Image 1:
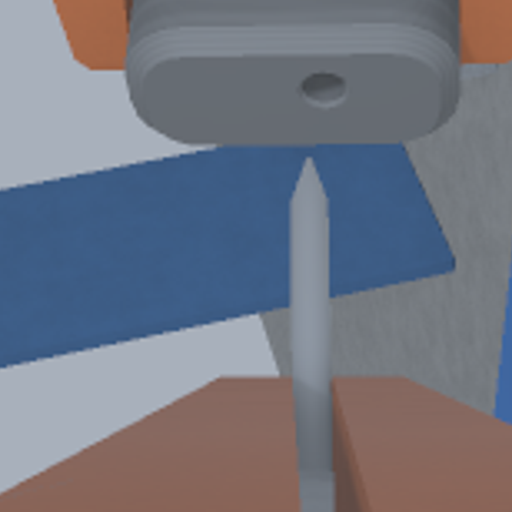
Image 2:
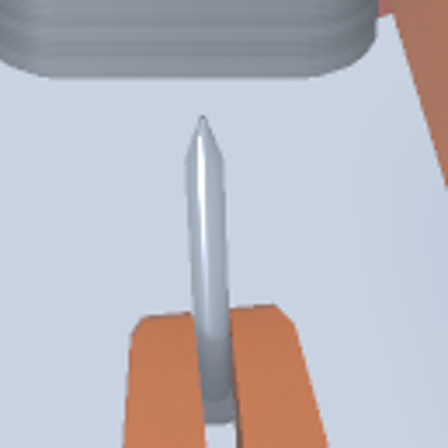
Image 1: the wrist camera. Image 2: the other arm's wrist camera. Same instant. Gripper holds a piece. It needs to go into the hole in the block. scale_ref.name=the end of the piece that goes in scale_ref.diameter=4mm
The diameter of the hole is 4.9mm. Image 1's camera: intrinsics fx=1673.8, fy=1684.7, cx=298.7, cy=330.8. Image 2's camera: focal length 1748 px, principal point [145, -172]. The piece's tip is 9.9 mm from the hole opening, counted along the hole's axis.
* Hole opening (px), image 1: [324, 90]
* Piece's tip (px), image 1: [309, 159]
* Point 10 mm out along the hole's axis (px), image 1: [320, 160]
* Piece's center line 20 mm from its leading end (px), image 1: [310, 311]
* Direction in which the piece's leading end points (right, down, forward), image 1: [-0.01, -0.84, 0.55]
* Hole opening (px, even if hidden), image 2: [217, 38]
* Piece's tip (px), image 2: [202, 116]
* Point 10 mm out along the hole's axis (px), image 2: [215, 116]
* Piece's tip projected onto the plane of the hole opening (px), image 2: [204, 39]
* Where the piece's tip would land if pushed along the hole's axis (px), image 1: [312, 90]

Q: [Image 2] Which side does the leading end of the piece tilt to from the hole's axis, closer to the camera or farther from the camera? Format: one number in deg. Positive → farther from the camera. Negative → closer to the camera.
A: 0

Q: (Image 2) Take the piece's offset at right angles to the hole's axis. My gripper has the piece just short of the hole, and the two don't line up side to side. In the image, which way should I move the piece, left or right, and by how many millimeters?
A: Right, 1.3 mm

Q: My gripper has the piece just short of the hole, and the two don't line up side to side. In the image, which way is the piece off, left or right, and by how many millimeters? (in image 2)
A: Left, 1.3 mm

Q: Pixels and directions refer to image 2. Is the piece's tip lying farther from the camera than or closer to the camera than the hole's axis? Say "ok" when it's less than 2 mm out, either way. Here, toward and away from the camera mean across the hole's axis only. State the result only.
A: ok

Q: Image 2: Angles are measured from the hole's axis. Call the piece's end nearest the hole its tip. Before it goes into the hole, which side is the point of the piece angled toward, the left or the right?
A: It's angled toward the left.

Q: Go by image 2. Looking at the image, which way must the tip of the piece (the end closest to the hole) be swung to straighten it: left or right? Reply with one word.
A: right
